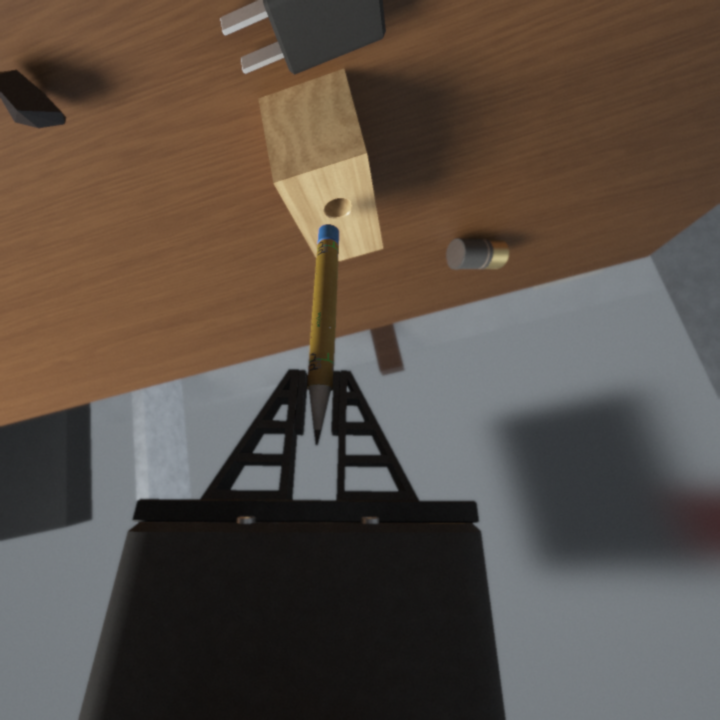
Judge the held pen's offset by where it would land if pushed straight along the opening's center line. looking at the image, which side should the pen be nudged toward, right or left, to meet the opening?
right
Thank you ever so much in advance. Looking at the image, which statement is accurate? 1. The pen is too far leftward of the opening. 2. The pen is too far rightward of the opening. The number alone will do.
1
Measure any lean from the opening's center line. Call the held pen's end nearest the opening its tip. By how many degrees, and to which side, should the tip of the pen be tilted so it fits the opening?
11° to the left
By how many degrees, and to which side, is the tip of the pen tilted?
11° to the right
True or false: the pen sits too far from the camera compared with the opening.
False
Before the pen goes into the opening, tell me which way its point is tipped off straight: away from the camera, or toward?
Away
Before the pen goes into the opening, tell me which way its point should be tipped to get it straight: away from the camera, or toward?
Toward
